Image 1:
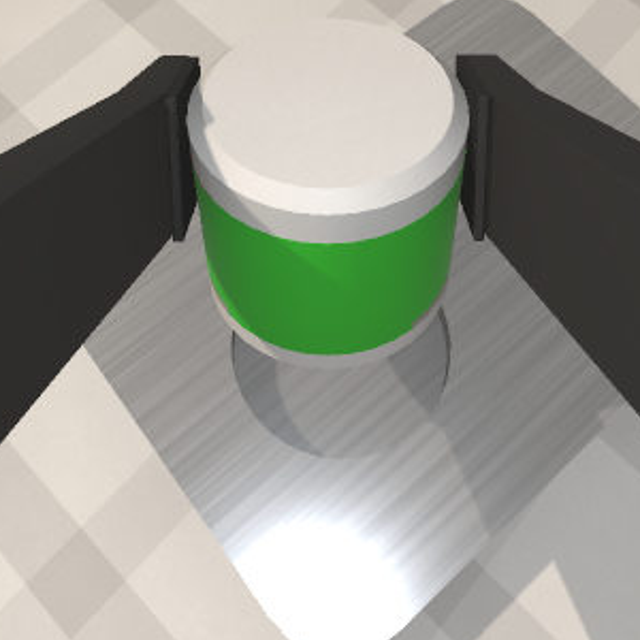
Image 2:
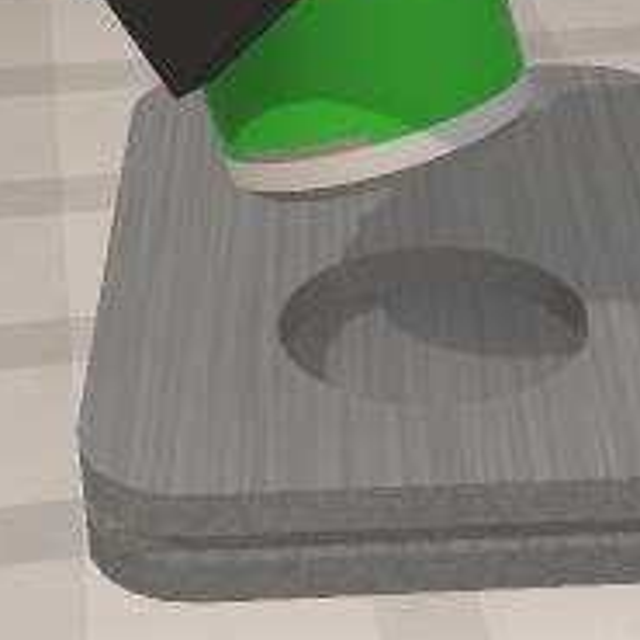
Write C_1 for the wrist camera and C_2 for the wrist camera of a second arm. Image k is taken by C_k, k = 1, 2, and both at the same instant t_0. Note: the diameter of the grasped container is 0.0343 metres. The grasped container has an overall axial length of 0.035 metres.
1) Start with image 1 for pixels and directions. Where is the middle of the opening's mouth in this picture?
x=341, y=342

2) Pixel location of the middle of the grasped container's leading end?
x=328, y=270

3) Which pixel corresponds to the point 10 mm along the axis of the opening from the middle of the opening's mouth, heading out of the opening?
x=342, y=324

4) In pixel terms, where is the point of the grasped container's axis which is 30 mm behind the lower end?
x=328, y=121

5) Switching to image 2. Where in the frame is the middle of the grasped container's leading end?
x=386, y=148

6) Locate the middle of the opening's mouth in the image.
x=434, y=321

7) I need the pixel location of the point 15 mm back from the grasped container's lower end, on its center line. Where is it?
x=347, y=17

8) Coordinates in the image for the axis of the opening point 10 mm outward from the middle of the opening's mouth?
x=433, y=244

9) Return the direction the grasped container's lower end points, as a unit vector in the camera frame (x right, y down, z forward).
[0.24, 0.90, 0.36]

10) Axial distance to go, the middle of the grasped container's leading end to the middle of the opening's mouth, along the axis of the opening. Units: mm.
21.4 mm

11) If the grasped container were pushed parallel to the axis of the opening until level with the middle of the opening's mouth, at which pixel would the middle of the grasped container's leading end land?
x=389, y=317

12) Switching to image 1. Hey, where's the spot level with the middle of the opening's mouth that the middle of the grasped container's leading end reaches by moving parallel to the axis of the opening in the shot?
x=326, y=314

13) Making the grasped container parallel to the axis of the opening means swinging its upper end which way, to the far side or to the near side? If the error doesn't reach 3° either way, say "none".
Near side

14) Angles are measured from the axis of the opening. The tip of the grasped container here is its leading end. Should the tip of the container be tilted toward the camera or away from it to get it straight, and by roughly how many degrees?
Away from the camera, 18°

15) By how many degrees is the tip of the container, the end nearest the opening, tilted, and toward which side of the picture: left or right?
2° to the right

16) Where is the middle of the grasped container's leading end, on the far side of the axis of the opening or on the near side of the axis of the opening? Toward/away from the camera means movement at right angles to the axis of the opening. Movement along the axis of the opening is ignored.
Far side

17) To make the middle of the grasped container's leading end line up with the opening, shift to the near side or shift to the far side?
Near side

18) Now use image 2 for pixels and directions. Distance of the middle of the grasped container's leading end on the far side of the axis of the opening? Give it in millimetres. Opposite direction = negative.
+1.0

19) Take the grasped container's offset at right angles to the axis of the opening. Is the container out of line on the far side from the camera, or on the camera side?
On the far side from the camera, 1.0 mm.
